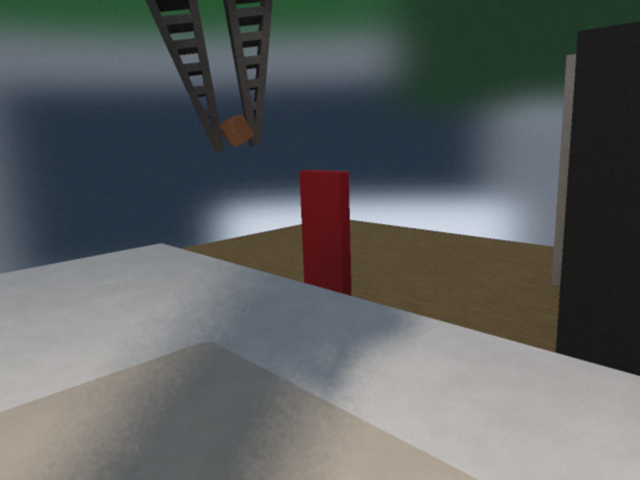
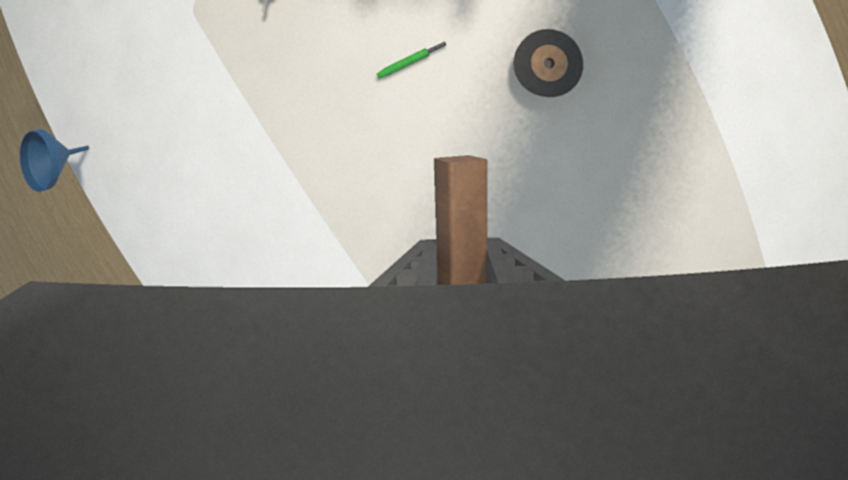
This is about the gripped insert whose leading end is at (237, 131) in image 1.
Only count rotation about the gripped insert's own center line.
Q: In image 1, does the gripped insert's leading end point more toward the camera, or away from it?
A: Toward

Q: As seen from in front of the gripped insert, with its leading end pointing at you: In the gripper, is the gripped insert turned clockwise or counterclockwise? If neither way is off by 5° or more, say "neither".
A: Counterclockwise

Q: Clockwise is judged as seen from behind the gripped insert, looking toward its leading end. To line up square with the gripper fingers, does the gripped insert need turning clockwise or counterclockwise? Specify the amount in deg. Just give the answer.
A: 23° counterclockwise
